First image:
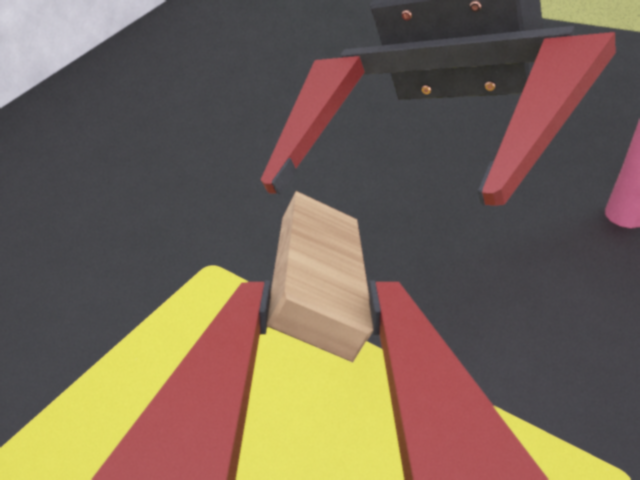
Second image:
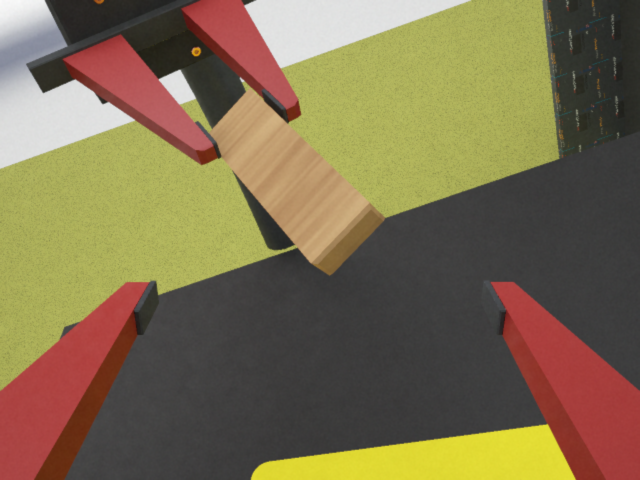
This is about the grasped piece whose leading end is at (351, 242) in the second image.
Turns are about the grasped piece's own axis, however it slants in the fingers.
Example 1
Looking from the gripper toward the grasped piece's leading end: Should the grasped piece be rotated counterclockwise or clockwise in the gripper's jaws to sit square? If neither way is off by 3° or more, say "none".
counterclockwise
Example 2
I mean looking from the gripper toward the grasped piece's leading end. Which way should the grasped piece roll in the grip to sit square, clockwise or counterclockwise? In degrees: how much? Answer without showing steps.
counterclockwise, 26.4°
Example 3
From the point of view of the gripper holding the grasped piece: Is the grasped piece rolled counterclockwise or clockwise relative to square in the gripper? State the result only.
clockwise
